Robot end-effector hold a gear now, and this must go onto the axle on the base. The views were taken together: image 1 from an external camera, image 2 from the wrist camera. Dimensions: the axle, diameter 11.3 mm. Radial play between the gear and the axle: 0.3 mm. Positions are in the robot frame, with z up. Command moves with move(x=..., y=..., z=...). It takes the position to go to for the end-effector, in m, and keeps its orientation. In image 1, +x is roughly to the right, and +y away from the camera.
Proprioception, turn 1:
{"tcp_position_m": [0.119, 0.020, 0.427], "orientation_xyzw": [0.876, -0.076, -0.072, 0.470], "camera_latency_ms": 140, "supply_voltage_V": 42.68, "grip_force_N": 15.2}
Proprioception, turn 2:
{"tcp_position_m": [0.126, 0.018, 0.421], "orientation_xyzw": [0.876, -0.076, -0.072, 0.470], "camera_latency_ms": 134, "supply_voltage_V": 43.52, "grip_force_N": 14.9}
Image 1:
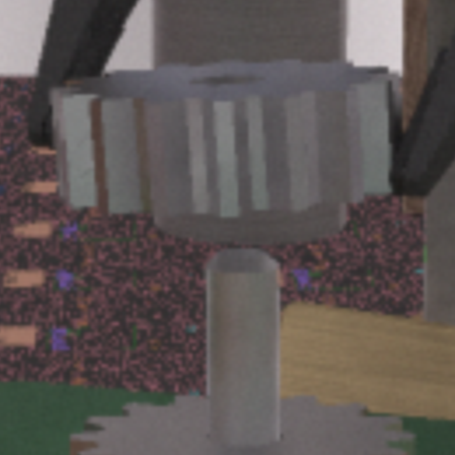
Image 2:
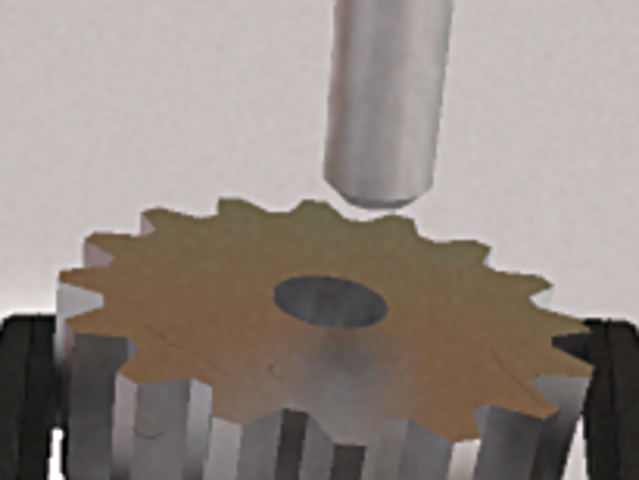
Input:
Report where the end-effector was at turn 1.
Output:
[0.119, 0.020, 0.427]
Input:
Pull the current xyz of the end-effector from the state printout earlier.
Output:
[0.126, 0.018, 0.421]
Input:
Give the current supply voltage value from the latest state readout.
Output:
43.52 V
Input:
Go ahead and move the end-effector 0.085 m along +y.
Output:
move(x=0.126, y=0.103, z=0.421)
